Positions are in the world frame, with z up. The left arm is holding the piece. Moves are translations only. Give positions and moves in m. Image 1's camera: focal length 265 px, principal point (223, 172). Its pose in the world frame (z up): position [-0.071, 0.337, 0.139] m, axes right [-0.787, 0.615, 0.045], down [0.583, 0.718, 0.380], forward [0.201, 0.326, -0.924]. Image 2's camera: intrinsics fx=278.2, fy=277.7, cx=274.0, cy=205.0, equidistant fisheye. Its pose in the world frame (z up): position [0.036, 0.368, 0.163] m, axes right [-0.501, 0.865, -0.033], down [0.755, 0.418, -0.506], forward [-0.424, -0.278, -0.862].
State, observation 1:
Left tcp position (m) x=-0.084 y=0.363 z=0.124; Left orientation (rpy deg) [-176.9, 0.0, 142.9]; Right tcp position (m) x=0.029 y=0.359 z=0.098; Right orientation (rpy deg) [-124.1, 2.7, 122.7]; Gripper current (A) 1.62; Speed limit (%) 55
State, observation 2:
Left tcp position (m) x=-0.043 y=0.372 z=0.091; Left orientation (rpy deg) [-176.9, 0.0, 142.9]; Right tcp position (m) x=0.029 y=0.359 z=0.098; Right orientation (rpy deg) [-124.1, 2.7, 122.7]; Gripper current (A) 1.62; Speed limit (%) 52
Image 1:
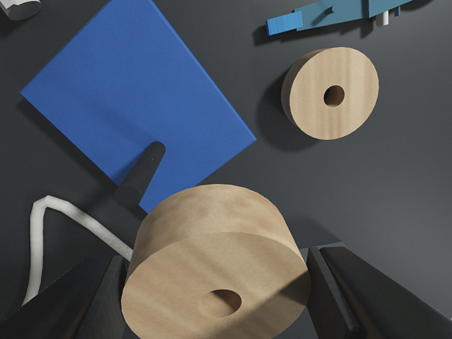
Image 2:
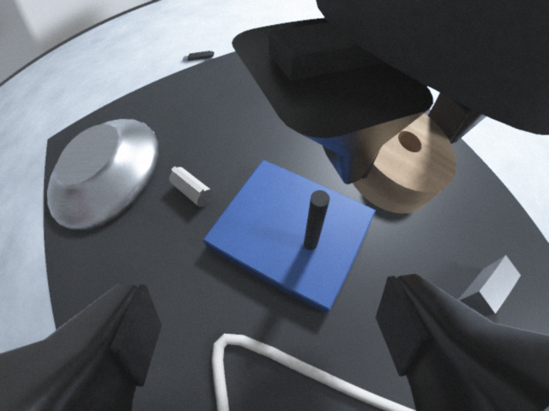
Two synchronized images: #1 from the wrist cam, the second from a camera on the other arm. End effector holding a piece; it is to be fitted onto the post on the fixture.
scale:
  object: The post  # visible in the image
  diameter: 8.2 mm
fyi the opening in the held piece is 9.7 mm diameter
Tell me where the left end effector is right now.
x=-0.043 y=0.372 z=0.091
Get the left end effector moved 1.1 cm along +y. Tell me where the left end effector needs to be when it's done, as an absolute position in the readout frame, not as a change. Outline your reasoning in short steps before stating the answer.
Now at x=-0.043 y=0.372 z=0.091
Move by x=0.000 y=0.011 z=0.000
x: -0.043 + 0.000 = -0.043
y: 0.372 + 0.011 = 0.383
z: 0.091 + 0.000 = 0.091
=> x=-0.043 y=0.383 z=0.091
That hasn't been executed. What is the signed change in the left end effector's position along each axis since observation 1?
x=0.041 y=0.009 z=-0.033
